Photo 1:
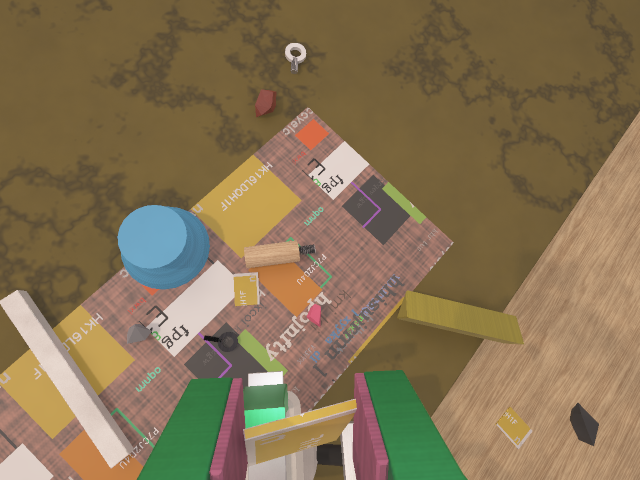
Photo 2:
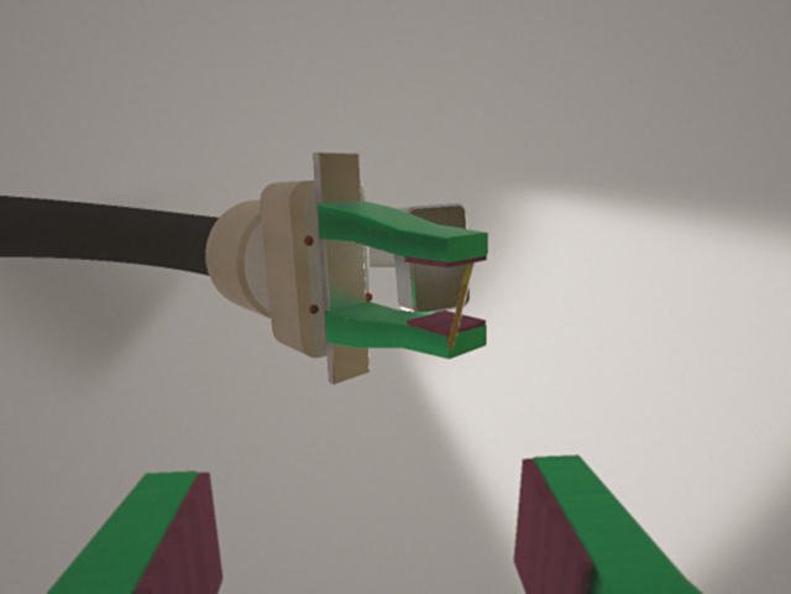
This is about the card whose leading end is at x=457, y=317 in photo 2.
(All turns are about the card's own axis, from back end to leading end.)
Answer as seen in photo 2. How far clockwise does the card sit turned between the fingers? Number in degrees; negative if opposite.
13
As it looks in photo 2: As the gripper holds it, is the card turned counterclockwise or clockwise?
clockwise
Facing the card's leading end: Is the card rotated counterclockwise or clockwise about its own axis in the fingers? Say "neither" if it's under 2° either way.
clockwise
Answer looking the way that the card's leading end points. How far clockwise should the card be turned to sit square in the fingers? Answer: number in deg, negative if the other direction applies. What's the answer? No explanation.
13
